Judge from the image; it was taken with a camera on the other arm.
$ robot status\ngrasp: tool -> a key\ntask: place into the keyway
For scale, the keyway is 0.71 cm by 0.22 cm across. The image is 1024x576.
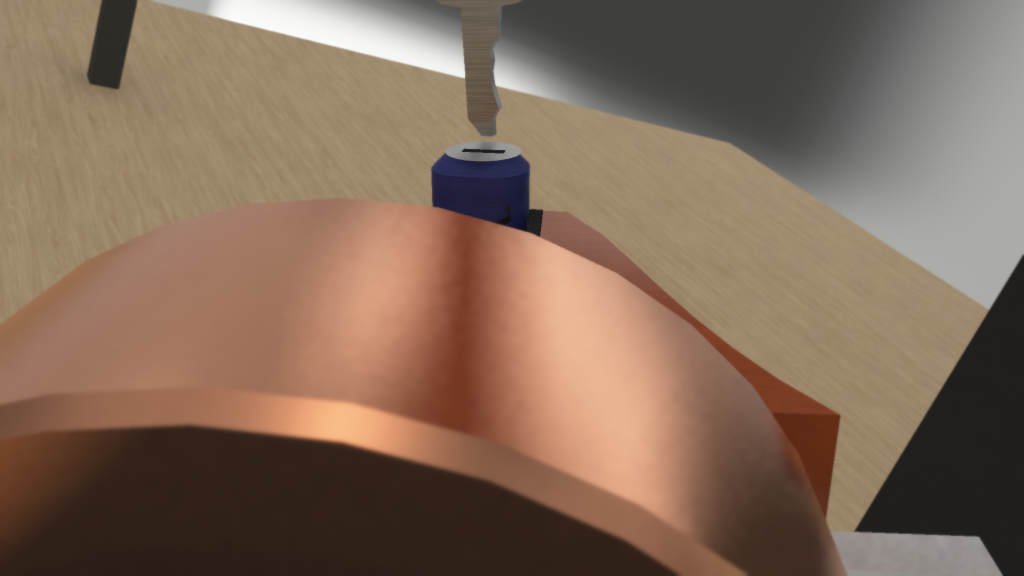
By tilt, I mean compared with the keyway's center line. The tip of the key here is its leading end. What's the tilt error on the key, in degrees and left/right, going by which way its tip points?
3° right
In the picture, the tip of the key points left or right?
right
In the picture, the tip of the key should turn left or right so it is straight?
left
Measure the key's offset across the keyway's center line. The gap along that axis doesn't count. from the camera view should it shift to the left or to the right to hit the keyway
to the left
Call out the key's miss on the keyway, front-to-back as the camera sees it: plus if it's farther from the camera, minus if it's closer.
+6.7 mm
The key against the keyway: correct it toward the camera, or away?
toward the camera
